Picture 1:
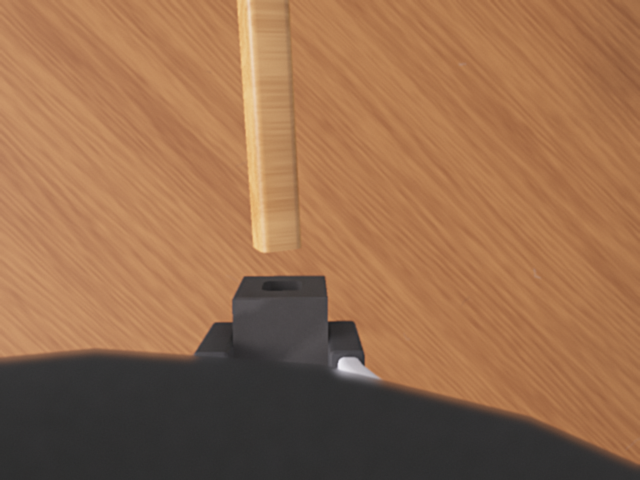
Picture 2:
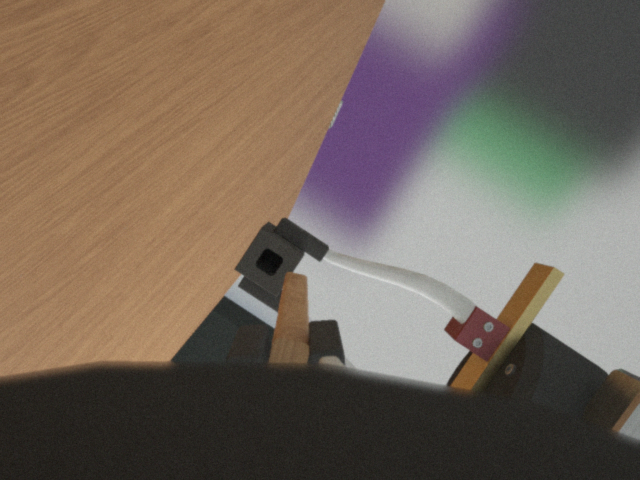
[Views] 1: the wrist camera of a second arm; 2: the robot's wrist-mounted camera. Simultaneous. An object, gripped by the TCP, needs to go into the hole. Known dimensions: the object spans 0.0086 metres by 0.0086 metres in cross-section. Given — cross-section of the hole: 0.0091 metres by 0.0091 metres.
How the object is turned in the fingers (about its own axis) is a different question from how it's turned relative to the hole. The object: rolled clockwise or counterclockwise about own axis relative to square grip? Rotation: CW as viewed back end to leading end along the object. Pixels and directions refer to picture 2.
Clockwise

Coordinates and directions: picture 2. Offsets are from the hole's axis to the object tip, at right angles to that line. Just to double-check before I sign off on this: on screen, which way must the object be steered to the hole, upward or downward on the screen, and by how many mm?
Upward, 7.1 mm

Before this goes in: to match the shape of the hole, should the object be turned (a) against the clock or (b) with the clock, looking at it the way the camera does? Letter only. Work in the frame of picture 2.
b

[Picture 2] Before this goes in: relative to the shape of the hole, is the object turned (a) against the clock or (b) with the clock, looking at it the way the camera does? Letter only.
a

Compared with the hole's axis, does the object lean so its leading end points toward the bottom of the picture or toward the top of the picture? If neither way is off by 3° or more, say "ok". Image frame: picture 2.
ok

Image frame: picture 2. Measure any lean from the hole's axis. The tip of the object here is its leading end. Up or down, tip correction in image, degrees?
Down 2°
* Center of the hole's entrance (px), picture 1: (282, 285)
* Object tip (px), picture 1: (277, 246)
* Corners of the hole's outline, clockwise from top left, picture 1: (264, 281), (302, 280), (301, 290), (260, 290)
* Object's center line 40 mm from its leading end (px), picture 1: (265, 41)
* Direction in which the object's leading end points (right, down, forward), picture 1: [0.04, 0.98, 0.19]
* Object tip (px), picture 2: (294, 284)
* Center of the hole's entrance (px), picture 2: (269, 262)
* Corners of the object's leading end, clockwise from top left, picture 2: (286, 270), (308, 275), (303, 297), (281, 292)
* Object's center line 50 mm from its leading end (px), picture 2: (292, 318)
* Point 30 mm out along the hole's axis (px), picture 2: (264, 272)
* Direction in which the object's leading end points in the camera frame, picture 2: [-0.03, -0.12, 0.99]
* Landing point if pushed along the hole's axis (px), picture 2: (295, 279)
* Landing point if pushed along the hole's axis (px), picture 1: (278, 300)

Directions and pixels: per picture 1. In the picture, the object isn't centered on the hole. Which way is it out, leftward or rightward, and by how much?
Leftward, 0.9 mm

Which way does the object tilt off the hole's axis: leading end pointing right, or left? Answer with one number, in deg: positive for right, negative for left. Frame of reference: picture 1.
2

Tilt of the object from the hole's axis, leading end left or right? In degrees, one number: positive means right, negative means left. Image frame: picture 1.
2
